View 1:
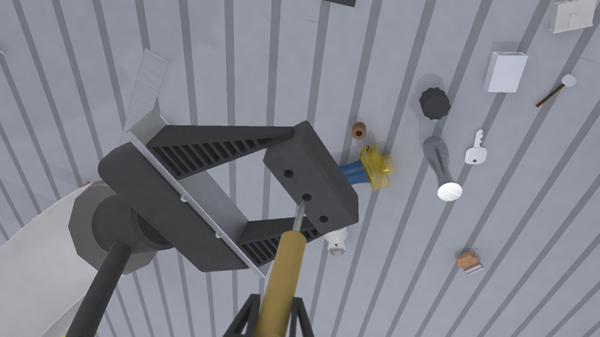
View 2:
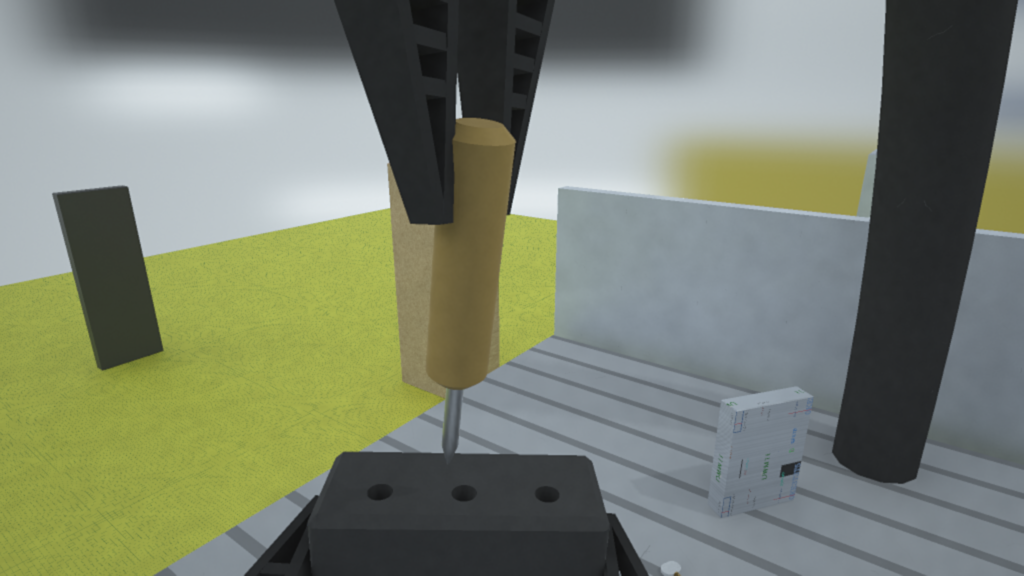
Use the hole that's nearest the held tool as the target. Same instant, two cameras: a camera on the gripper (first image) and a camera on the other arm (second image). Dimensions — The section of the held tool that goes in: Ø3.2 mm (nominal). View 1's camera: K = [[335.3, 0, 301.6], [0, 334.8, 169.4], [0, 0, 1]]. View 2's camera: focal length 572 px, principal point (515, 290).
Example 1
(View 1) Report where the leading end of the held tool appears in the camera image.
(303, 200)

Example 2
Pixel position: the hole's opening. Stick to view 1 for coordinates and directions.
(307, 197)

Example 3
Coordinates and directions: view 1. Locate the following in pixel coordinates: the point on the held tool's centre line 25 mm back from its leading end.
(292, 244)

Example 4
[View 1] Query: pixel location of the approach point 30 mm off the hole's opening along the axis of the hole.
(299, 243)

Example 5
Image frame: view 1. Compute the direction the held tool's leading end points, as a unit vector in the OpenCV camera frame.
[0.19, -0.68, 0.71]

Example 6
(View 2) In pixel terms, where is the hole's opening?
(464, 493)

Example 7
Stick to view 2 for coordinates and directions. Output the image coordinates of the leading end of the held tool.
(448, 463)

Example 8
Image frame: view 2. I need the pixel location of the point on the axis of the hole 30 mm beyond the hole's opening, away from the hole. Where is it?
(467, 355)

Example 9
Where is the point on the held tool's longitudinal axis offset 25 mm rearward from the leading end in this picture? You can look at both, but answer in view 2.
(457, 357)

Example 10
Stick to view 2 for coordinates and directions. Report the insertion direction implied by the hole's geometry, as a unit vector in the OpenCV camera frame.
[-0.05, 0.95, 0.32]

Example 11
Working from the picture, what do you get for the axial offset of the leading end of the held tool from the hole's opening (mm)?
6.2

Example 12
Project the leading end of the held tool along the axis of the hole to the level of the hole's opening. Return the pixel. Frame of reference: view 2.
(447, 490)

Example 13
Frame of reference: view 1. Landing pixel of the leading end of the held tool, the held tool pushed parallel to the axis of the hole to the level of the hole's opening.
(305, 192)

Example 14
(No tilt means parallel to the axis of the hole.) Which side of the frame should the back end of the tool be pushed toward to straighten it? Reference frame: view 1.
Right

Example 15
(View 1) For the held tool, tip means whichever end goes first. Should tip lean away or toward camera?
away

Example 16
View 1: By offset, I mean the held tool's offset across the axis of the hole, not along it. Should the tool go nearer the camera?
No

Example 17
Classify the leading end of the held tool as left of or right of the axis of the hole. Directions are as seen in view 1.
left

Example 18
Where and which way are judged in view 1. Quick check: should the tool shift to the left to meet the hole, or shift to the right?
It should shift to the right.
